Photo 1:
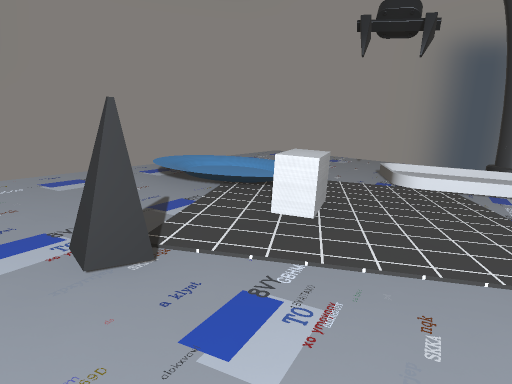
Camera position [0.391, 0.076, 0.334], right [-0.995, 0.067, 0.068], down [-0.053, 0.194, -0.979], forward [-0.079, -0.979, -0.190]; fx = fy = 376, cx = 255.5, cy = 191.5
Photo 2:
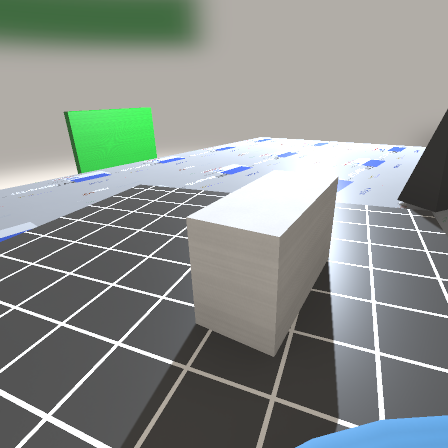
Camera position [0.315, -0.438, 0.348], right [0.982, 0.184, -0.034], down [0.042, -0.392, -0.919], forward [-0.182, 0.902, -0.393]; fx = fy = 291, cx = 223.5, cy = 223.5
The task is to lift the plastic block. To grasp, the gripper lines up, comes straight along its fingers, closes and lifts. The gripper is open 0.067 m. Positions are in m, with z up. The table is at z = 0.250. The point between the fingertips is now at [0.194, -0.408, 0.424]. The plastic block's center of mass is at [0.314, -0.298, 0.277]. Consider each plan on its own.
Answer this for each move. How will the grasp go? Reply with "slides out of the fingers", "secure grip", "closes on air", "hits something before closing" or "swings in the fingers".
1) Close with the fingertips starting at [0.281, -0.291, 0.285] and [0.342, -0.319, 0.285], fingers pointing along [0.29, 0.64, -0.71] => secure grip
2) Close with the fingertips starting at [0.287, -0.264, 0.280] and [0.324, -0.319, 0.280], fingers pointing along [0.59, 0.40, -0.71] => hits something before closing
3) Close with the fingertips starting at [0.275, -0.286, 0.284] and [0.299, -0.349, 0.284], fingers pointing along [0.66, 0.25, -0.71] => slides out of the fingers
